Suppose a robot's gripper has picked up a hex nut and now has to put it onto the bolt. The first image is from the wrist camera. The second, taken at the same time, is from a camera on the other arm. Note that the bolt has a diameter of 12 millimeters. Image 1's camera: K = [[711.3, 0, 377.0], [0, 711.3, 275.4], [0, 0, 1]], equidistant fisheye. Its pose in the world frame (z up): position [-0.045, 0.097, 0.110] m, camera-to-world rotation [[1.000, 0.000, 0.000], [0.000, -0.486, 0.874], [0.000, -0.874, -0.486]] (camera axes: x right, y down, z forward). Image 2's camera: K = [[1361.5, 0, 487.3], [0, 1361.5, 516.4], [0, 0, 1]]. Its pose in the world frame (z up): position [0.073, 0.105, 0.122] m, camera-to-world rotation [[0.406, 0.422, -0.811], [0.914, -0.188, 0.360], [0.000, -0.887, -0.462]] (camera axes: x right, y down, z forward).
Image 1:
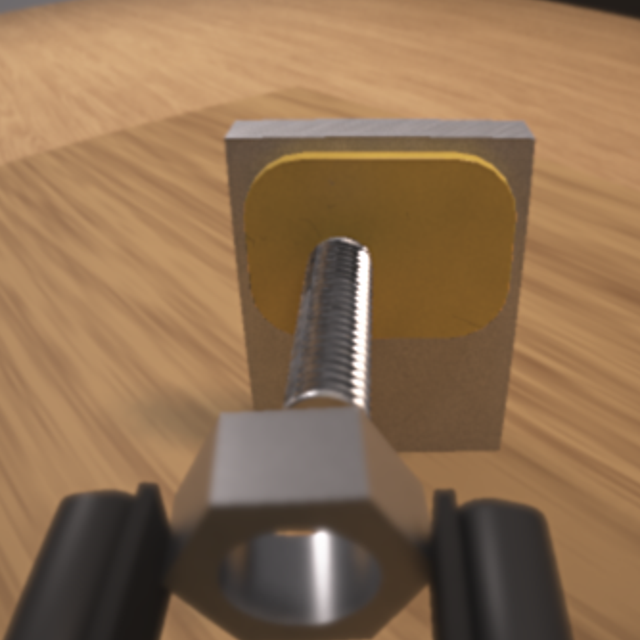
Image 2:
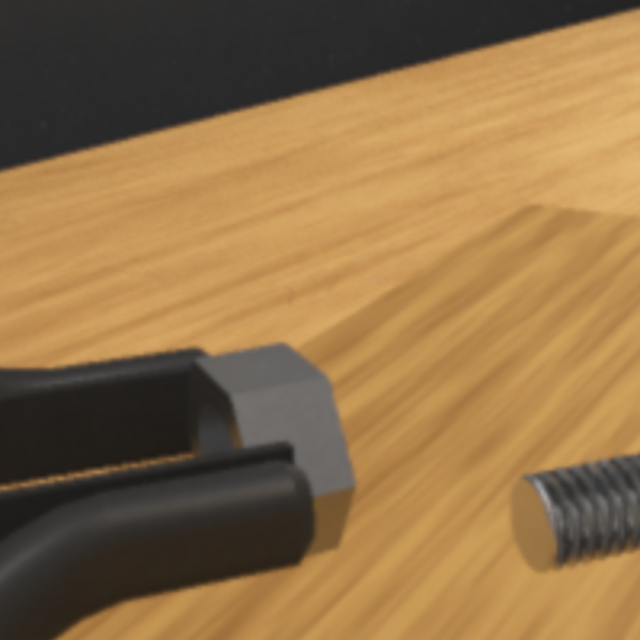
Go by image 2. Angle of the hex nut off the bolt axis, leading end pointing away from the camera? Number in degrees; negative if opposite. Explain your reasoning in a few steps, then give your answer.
If it were straight, the hex nut would be seen about 75° from end-on
It's seen about 71° from end-on
Its back end leans 75 - 71 = 4° nearer to the camera, so its leading end points further from the camera
Answer: +4

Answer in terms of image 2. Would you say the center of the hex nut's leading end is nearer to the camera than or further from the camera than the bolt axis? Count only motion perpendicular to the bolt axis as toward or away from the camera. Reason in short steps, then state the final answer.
Image 2: leading end at [314, 444], bolt at [529, 524]
Image 1: leading end at [297, 490], bolt at [324, 429]
Let g be the gap along the axis, d the offset away from image 2's camera, and s the offset downward in image 2
s ≈ -13.1 mm
In image 2 it looks 20.1 mm out along the axis: 0.92 g + 0.39 d + 0.02 s = 20.1
In image 1 it looks -1.9 mm across the axis (right is positive): -0.83 d + 0.56 s = -1.9
Solving: g = 24.9 mm, d = -6.5 mm
Answer: nearer

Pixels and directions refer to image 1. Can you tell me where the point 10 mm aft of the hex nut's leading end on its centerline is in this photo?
[299, 580]

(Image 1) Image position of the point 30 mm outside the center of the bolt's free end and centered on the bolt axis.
[308, 627]

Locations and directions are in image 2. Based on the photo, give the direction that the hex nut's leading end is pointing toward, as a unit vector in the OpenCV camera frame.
[0.87, -0.23, 0.43]

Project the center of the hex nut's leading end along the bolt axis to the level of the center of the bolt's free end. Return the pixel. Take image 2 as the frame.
[529, 406]

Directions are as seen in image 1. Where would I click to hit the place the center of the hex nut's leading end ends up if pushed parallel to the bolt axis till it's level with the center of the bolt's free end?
[316, 335]
